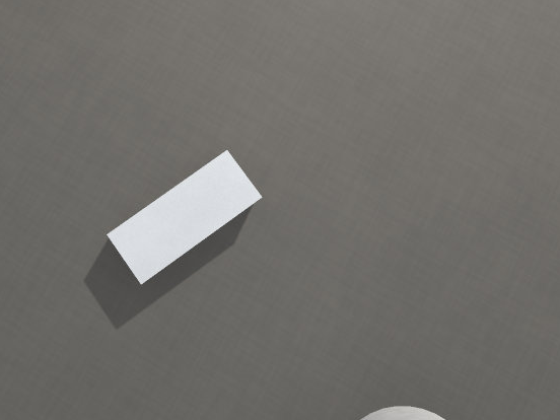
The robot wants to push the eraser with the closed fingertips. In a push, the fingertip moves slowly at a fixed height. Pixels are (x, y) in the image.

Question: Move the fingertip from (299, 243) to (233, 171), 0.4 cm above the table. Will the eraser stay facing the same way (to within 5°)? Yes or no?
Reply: No
